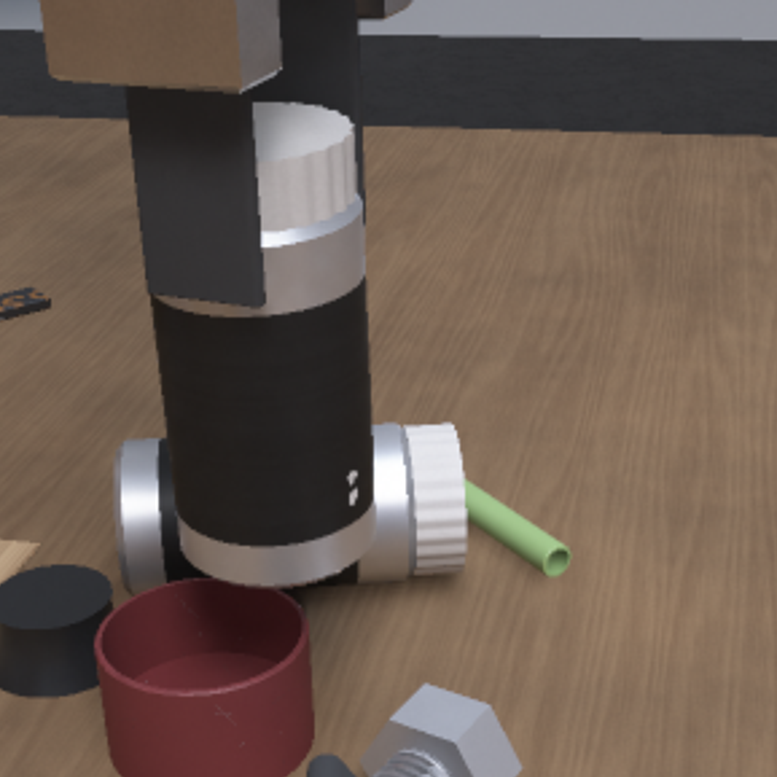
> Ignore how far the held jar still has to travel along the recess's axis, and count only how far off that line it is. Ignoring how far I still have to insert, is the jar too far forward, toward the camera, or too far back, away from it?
It's too far forward.
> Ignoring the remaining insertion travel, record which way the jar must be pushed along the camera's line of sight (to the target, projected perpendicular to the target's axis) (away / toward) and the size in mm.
Away, 2 mm
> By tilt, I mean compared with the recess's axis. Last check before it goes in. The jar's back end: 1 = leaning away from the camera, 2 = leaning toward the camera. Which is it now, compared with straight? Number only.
2
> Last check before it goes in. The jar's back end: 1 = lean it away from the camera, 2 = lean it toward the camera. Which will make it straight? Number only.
1
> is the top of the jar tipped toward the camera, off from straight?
yes
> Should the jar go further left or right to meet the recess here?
left
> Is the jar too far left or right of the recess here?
right
